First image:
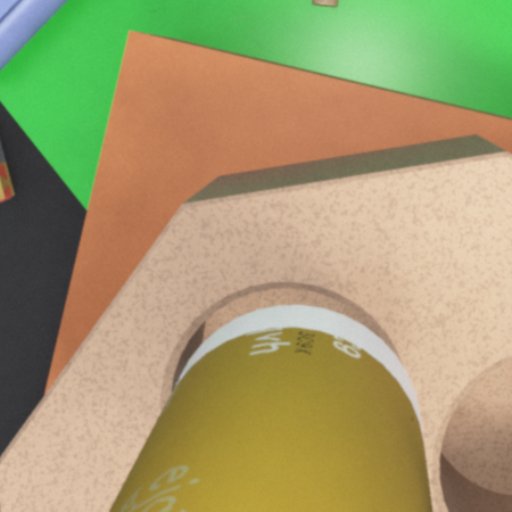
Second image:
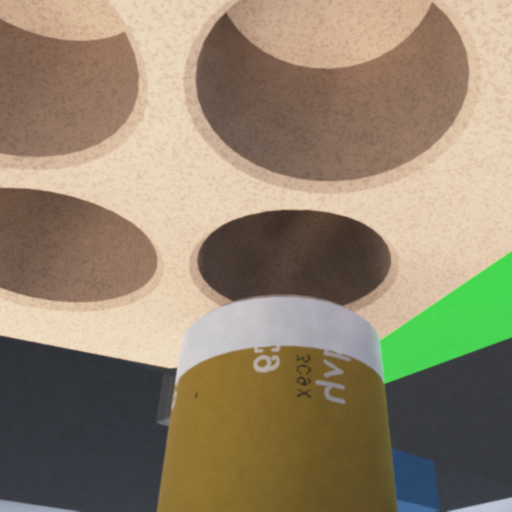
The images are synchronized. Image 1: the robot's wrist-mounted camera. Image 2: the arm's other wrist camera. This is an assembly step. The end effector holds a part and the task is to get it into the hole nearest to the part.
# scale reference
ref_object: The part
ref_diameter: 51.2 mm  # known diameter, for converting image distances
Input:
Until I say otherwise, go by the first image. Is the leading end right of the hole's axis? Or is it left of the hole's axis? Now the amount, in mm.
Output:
Right, 3 mm
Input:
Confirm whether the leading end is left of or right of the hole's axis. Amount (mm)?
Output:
Right, 3 mm
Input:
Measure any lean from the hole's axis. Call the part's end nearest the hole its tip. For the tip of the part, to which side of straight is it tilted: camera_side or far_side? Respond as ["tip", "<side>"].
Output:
["tip", "camera_side"]
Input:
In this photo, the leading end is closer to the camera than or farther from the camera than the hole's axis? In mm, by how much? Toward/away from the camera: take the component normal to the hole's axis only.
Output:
Closer, 5 mm
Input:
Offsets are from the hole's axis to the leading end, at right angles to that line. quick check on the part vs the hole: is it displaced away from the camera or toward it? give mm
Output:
toward the camera, 5 mm
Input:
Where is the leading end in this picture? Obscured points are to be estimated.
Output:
(295, 423)
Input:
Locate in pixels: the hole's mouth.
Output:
(285, 406)
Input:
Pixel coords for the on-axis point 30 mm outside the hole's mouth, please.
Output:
(271, 468)
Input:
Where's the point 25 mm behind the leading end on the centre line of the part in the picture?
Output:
(283, 491)
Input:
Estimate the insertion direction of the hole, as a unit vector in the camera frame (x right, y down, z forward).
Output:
[0.01, -0.01, 1.00]
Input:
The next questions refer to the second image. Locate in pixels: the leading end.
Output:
(281, 344)
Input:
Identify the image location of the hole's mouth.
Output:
(295, 272)
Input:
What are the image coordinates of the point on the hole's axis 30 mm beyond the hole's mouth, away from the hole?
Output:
(294, 378)
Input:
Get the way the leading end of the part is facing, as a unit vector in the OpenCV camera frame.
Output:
[-0.05, -0.74, 0.67]
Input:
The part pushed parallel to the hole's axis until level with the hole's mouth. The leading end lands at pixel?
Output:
(283, 281)
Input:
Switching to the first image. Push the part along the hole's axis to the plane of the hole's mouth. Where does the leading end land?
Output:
(302, 388)
